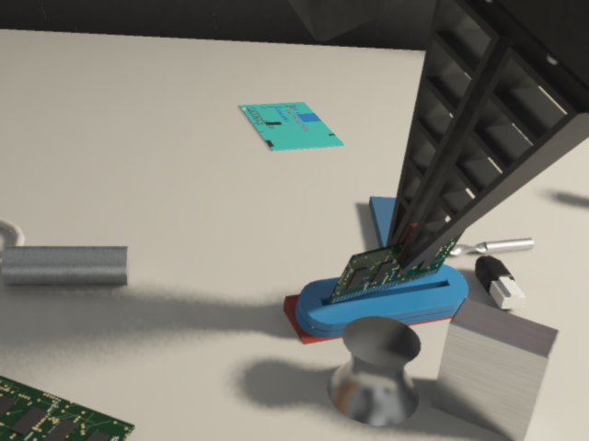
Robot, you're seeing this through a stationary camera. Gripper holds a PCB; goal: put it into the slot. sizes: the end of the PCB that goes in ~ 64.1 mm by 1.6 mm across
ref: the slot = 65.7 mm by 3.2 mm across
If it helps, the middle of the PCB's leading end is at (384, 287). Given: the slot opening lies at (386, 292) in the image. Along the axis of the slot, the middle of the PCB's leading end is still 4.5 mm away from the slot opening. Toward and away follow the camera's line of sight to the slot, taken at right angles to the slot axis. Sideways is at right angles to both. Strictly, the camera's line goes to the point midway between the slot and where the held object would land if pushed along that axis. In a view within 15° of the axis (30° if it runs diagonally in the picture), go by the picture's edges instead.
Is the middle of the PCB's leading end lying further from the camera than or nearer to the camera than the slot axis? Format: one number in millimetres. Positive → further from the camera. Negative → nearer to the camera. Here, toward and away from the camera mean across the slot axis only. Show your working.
Leading end at (384, 287), slot at (386, 292)
Gap along the axis ≈ 4.5 mm
Pushed straight in, it lands at (381, 292)
Its miss has a component of 3.0 px nearer to the camera
Scale that way ≈ 1.62 px/mm
Offset = 3.0 / 1.62 = 1.9 mm
=> -1.9

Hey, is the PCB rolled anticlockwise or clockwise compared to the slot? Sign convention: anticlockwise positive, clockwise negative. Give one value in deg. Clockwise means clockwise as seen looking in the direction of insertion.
11

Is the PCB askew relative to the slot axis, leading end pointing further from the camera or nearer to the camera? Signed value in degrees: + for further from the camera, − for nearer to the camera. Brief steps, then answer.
If it were straight, the PCB would be seen about 41° from end-on
It's seen about 45° from end-on
Its tail end leans 45 - 41 = 4° further from the camera, so its leading end points nearer to the camera
=> -4

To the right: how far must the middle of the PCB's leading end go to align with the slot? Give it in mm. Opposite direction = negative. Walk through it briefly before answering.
Leading end at (384, 287), slot at (386, 292)
Gap along the axis ≈ 4.5 mm
Pushed straight in, it lands at (381, 292)
Its miss has a component of 4.4 px to the left
Scale that way ≈ 2.16 px/mm
Offset = 4.4 / 2.16 = 2.0 mm
=> 2.0
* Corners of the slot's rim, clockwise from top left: (321, 299), (446, 279), (448, 285), (323, 305)
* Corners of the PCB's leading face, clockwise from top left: (329, 301), (432, 271), (434, 274), (330, 304)
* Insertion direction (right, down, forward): [-0.19, 0.66, 0.73]
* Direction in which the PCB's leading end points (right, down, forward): [-0.29, 0.67, 0.69]
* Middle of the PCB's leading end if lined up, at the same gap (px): (389, 286)
